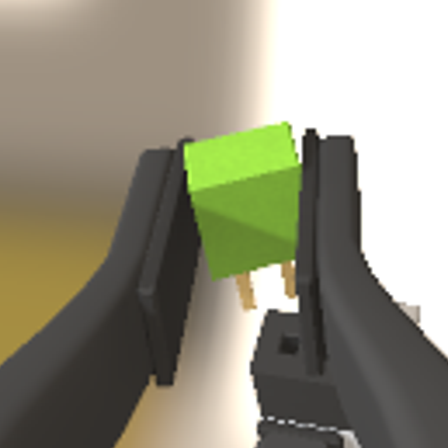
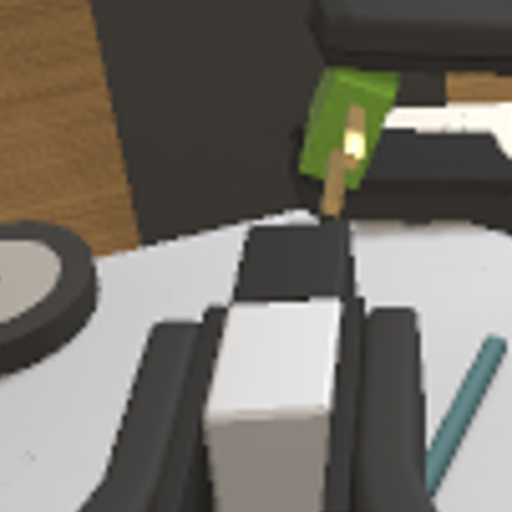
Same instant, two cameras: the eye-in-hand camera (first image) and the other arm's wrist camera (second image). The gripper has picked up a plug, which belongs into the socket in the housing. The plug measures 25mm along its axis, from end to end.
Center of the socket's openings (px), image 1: (309, 346)
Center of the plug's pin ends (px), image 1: (270, 298)
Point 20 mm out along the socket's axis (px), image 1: (292, 248)
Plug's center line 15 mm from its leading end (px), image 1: (253, 216)
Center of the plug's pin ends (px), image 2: (341, 184)
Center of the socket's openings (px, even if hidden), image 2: (305, 295)
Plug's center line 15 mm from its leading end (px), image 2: (349, 111)
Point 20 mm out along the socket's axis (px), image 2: (323, 177)
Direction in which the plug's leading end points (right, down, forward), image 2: [0.02, 0.35, -0.94]
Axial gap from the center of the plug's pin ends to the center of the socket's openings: 13.4 mm
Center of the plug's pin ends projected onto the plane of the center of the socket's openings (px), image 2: (331, 264)
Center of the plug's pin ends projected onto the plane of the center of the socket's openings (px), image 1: (283, 361)
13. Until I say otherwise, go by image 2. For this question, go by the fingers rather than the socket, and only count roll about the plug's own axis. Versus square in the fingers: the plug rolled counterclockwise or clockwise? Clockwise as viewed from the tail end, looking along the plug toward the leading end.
Counterclockwise
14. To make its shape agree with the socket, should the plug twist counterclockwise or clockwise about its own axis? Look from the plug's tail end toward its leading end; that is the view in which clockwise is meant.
Clockwise
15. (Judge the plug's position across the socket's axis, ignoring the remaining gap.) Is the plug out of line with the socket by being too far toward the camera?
Yes
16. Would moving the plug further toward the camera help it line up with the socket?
No
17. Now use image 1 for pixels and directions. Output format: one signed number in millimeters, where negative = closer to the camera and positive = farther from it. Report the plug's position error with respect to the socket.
-1.0
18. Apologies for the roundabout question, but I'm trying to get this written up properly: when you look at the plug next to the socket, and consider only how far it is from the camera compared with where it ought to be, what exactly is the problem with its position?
It's too close to the camera
